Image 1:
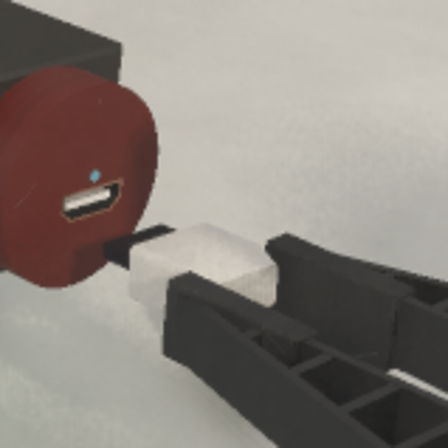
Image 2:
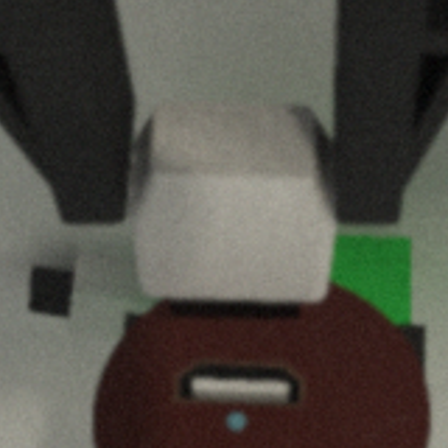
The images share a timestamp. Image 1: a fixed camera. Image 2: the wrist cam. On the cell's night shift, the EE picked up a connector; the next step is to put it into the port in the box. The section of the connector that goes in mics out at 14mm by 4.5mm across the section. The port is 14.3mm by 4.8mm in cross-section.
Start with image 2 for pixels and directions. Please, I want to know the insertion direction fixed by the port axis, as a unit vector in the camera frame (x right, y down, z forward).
[0.00, 0.43, 0.90]
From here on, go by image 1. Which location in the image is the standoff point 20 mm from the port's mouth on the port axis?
(173, 239)
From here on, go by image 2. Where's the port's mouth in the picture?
(240, 383)
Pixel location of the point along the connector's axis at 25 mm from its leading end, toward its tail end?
(234, 163)
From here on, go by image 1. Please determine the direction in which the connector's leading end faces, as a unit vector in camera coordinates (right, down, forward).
[-0.53, -0.31, 0.79]
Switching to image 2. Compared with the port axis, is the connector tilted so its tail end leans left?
no
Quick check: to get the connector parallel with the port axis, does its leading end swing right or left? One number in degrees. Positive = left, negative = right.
-2.8
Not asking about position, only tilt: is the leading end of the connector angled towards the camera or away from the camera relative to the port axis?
away
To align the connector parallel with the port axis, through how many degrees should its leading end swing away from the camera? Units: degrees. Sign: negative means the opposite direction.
-4.0
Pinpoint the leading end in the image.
(235, 301)
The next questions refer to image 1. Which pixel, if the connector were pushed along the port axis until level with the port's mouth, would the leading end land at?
(89, 224)
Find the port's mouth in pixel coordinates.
(91, 201)
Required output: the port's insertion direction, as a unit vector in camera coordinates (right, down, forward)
[-0.58, -0.35, 0.74]
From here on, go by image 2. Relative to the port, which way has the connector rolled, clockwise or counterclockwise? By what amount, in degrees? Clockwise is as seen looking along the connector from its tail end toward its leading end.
counterclockwise, 2.7°
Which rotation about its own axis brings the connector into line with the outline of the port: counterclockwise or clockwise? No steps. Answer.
clockwise
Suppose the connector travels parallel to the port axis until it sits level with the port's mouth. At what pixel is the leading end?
(240, 348)
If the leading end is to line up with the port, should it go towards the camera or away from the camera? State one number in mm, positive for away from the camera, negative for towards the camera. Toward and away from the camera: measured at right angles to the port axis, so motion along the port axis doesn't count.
-4.6
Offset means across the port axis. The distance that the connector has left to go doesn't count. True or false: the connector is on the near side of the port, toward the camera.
False
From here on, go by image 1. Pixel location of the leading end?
(131, 244)
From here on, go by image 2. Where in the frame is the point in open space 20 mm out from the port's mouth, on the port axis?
(228, 287)
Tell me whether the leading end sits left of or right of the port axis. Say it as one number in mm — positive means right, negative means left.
+0.6
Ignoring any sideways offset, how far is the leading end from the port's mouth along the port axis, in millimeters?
10.4 mm
